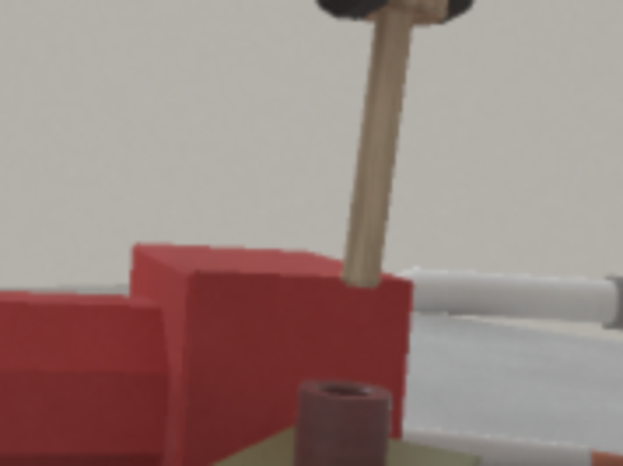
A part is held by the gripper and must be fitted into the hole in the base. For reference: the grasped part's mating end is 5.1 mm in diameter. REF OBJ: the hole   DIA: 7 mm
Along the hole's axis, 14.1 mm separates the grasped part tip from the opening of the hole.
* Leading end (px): (359, 286)
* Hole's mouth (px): (345, 389)
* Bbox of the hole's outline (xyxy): [319, 383, 371, 395]
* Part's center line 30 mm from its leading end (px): (388, 63)
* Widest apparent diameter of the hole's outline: 53 px
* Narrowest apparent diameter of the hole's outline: 10 px
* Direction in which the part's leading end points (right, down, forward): [-0.13, 0.99, -0.01]
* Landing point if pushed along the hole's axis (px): (351, 390)
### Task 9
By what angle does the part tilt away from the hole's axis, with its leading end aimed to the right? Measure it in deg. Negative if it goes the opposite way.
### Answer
-3
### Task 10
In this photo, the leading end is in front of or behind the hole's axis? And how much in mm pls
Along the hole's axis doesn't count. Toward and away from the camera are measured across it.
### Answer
Hard to tell from this view: probably between 8.0 mm in front and 2.0 mm behind. A closer look or another angle would help.
